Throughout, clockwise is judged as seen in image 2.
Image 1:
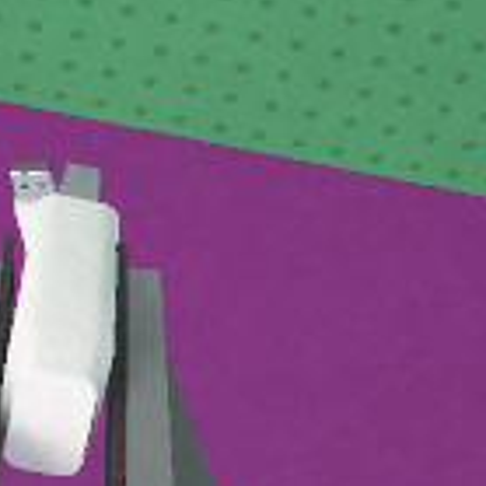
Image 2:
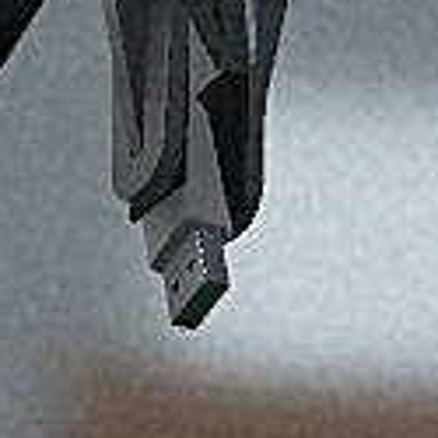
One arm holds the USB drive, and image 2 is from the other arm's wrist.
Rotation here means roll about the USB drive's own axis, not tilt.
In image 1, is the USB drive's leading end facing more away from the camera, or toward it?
away
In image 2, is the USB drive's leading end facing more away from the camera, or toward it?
toward
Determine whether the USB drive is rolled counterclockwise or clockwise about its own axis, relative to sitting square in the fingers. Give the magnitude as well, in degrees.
counterclockwise, 7.5°
